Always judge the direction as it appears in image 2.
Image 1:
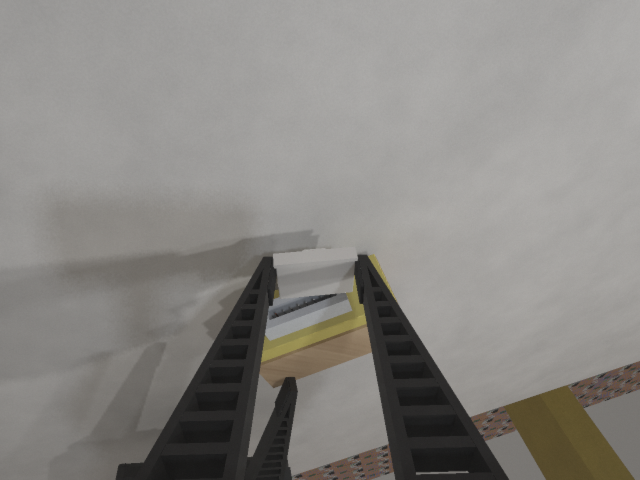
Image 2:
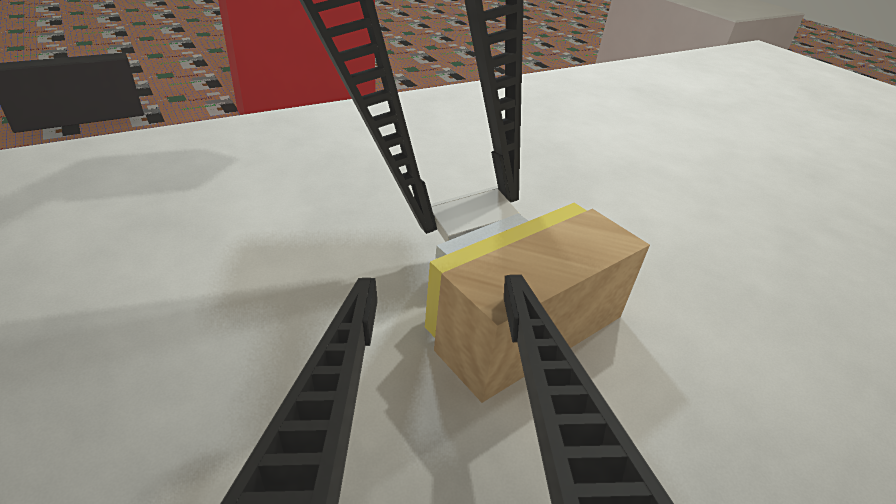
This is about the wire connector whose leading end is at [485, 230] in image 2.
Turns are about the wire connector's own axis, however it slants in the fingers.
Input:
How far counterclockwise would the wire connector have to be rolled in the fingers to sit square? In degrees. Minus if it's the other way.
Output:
5.2
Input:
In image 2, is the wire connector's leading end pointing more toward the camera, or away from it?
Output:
Toward
